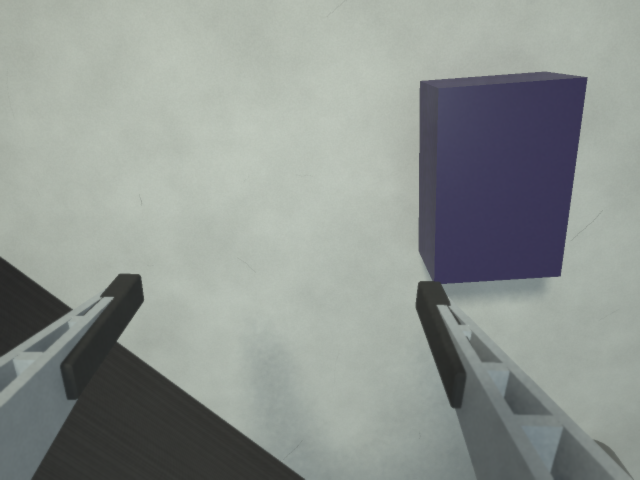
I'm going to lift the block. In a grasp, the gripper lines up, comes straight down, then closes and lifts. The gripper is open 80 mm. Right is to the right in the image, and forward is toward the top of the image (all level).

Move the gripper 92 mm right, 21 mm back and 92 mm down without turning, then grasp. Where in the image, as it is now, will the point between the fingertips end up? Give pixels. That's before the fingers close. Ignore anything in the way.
(484, 237)

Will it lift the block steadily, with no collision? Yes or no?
Yes
